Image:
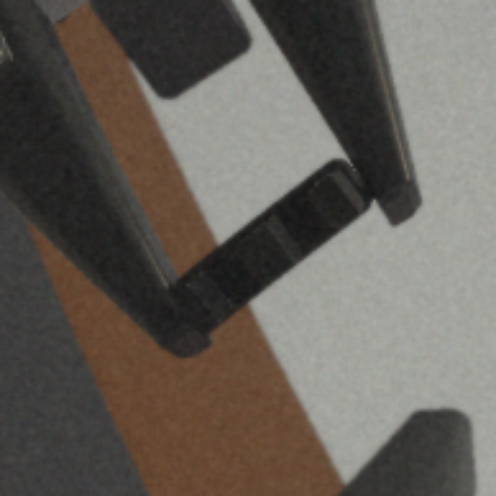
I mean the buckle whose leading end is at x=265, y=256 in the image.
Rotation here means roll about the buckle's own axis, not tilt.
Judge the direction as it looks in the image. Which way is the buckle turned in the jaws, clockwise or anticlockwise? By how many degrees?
Anticlockwise, 5 degrees
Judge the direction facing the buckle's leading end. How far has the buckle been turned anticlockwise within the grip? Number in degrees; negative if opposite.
5
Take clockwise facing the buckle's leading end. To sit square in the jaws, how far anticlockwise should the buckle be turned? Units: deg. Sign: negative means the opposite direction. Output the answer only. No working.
-5
